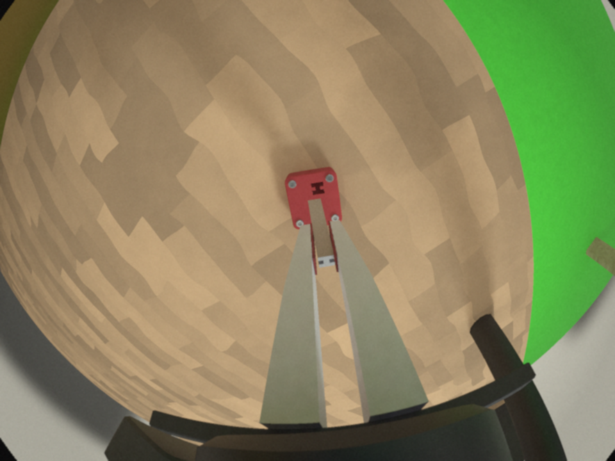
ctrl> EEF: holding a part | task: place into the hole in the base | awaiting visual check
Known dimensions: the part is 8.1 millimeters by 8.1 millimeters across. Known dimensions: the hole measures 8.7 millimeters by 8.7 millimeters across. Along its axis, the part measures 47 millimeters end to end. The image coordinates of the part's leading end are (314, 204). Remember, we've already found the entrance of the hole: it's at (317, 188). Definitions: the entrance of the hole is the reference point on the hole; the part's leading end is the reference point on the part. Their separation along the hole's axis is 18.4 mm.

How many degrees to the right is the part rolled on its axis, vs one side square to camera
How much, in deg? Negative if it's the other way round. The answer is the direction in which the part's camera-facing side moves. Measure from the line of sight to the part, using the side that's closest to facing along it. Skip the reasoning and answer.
3
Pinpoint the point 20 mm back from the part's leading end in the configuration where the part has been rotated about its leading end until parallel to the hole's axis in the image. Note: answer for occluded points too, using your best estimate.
(315, 215)
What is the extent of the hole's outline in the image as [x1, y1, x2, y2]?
[311, 181, 324, 194]
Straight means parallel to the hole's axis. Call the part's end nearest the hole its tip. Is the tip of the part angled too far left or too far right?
Too far left
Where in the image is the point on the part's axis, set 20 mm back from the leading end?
(319, 225)
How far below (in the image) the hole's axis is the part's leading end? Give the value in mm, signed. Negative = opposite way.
6.4
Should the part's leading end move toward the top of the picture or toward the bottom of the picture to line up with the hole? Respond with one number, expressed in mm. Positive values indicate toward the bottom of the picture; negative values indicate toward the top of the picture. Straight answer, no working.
-6.4
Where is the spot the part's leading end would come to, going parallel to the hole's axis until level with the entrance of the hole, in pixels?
(314, 197)
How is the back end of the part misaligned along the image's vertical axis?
Tilted down
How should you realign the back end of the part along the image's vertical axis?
Tilt it up
